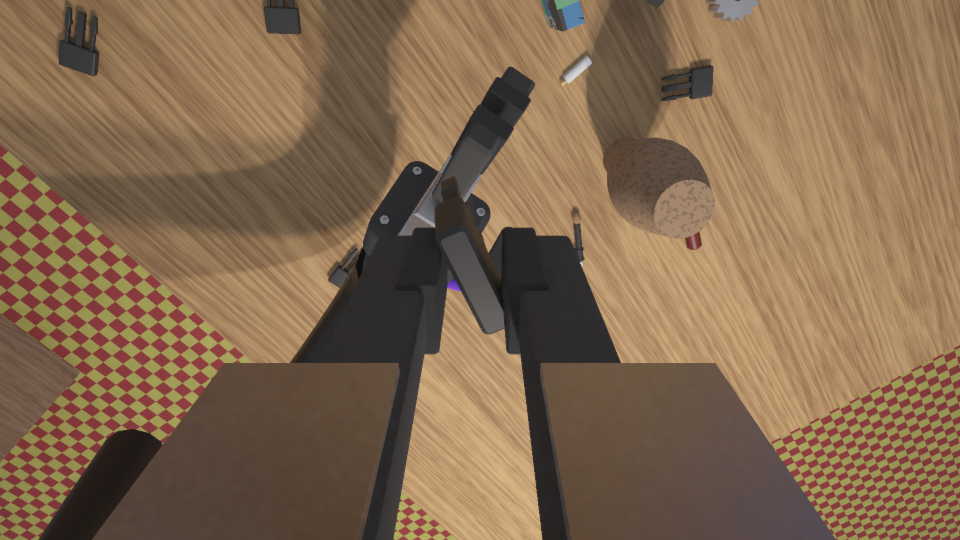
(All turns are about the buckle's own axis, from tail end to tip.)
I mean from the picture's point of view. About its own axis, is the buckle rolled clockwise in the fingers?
No
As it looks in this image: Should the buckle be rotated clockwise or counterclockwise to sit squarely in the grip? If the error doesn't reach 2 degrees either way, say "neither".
Clockwise
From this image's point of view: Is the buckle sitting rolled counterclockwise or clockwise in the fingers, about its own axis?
Counterclockwise
